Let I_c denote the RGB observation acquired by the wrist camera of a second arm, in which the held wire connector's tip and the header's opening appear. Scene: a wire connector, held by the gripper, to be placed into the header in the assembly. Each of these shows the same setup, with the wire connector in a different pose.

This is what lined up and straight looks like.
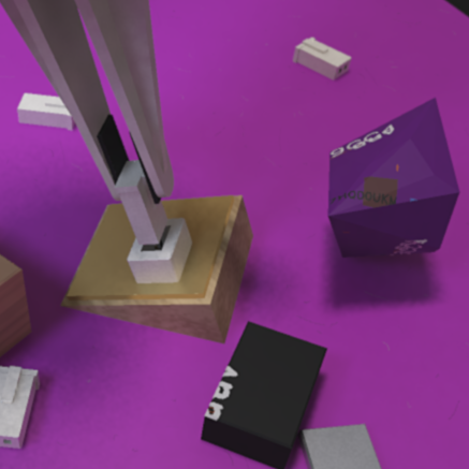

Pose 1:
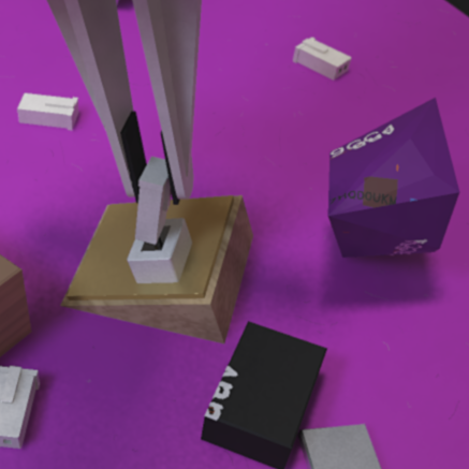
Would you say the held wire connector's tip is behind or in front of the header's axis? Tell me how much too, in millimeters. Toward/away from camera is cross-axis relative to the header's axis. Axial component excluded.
1.2 mm behind

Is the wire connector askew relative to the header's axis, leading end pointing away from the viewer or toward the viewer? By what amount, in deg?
7° away

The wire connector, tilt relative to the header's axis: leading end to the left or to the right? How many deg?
21° left
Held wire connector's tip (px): [150, 231]
